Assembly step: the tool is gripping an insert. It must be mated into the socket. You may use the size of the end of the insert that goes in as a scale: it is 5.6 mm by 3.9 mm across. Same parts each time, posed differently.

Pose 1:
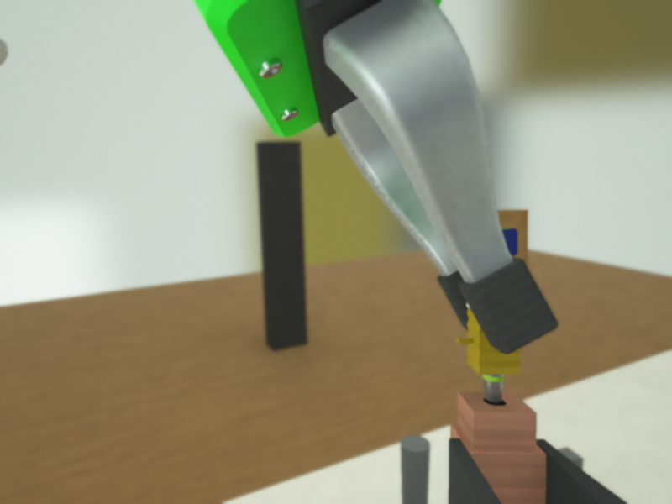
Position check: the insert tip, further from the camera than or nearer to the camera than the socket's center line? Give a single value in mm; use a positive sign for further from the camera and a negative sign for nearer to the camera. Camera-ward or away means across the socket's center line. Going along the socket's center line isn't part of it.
1.9
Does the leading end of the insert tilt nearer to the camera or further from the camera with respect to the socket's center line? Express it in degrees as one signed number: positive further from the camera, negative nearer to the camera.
2
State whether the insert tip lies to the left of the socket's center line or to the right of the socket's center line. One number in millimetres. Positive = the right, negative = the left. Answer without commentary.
-0.5
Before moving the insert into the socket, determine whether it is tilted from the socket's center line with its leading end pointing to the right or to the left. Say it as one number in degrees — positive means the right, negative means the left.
0
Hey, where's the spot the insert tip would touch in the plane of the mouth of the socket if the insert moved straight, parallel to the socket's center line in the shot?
(492, 399)
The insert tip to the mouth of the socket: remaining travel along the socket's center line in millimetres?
0.3 mm

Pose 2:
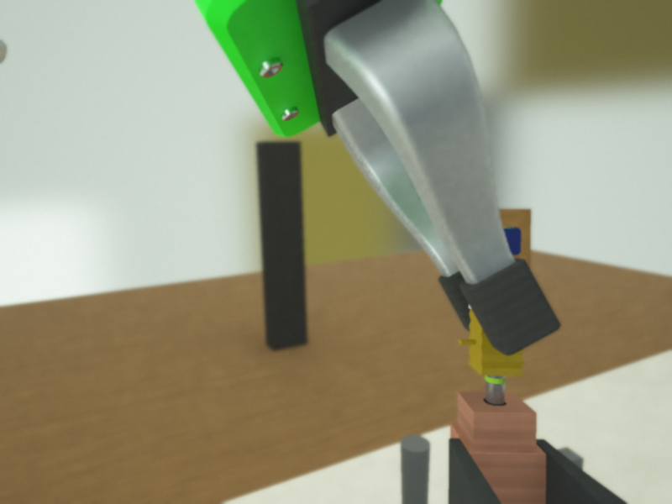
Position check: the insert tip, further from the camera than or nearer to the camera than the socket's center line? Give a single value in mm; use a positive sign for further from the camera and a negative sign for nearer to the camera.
0.0
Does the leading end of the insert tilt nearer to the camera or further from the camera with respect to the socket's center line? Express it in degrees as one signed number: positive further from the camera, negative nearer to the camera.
0
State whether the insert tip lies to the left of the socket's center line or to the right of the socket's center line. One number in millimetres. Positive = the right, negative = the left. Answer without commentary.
0.0
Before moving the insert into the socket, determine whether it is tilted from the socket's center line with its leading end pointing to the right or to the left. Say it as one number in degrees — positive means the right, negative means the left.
0
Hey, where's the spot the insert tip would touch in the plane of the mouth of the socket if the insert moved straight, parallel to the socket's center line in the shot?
(494, 401)
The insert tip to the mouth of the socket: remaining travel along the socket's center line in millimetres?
0.2 mm

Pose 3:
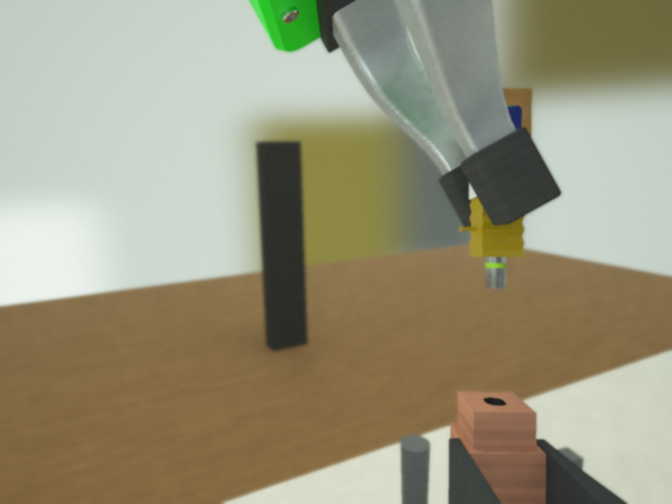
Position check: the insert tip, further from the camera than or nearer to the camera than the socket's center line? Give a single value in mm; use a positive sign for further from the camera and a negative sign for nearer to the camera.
0.2
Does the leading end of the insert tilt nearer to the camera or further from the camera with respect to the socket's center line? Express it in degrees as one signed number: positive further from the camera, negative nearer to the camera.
0
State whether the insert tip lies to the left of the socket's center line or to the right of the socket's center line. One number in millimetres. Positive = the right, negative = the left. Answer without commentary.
-0.1
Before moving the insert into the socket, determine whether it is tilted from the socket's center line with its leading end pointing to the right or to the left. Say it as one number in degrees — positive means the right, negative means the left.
0
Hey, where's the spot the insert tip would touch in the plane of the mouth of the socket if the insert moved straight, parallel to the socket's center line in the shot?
(494, 401)
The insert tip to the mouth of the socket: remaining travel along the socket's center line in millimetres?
26.6 mm

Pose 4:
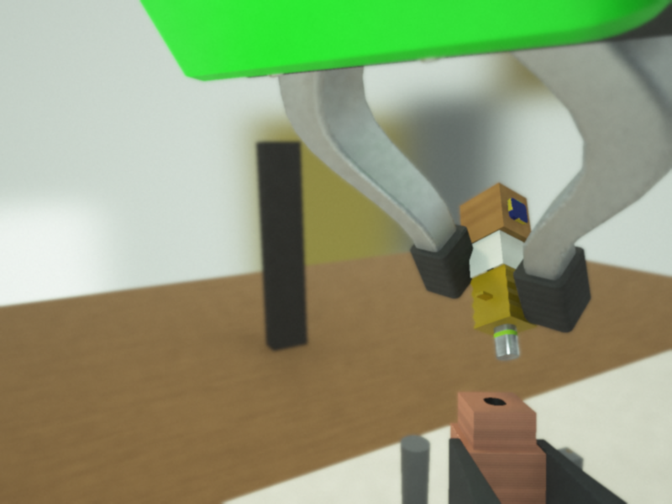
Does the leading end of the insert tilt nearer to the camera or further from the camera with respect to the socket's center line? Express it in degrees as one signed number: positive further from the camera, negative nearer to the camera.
-30
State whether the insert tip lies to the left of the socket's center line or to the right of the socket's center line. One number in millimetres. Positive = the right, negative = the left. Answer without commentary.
2.8
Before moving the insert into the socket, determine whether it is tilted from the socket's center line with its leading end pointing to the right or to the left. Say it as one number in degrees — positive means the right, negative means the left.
5
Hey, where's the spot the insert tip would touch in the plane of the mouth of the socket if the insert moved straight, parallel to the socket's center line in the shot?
(507, 402)
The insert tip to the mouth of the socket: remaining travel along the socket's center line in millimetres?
10.4 mm

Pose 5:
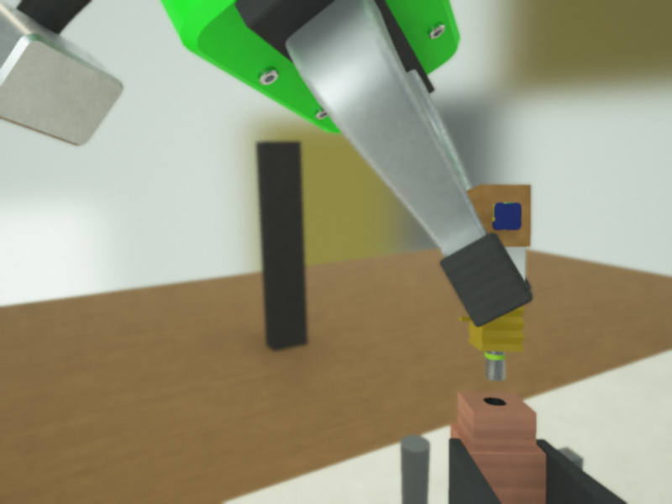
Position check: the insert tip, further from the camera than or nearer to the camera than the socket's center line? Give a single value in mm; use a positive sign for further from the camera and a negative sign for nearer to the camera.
0.2
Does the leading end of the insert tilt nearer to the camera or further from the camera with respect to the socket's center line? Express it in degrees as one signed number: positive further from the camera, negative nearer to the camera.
0
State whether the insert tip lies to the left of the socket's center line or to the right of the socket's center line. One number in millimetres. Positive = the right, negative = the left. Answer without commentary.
-0.1
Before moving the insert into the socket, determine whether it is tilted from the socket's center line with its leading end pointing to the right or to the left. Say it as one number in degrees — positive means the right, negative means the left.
0
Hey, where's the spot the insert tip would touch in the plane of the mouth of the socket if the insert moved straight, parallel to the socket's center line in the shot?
(494, 401)
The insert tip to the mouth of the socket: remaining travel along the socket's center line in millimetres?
5.5 mm

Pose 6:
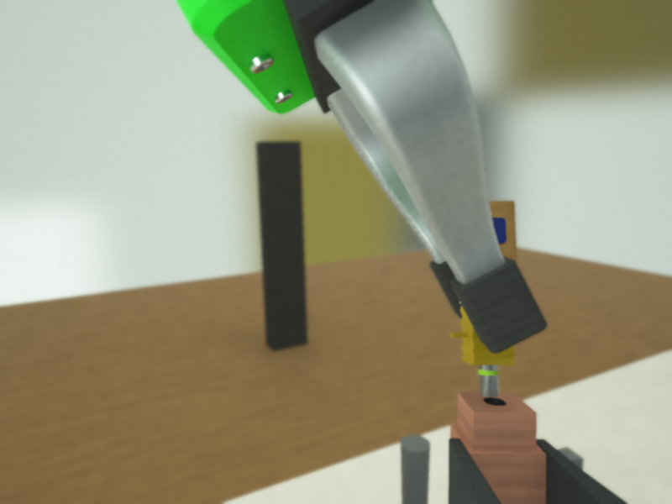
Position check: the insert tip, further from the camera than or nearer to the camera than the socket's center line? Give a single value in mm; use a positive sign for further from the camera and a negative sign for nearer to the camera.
-1.6
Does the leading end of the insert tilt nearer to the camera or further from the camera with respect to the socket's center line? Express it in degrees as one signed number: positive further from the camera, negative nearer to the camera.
-7
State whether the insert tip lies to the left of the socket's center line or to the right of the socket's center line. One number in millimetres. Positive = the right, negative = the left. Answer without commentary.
-1.3
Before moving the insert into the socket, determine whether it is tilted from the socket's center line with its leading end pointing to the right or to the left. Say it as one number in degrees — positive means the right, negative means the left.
3
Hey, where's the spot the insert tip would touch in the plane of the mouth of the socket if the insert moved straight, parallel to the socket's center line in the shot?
(488, 403)
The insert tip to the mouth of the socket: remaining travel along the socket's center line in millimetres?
1.8 mm

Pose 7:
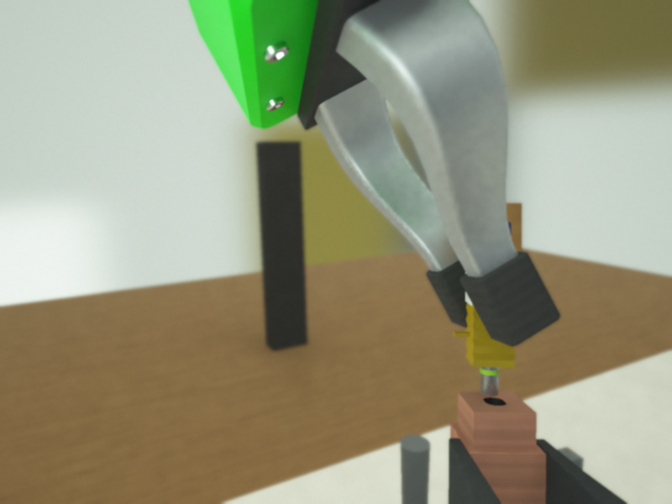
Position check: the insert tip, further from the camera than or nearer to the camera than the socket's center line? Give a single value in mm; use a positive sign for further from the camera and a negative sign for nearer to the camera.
1.4
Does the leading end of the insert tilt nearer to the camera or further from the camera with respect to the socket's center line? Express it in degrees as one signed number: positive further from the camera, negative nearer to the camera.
0
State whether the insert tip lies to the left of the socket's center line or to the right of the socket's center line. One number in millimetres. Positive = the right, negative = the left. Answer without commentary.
-1.3
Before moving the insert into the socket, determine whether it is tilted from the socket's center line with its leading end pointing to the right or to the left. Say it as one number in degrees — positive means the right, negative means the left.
0
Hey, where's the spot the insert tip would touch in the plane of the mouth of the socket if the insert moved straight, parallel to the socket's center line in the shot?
(489, 399)
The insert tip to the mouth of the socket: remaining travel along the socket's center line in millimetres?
1.6 mm
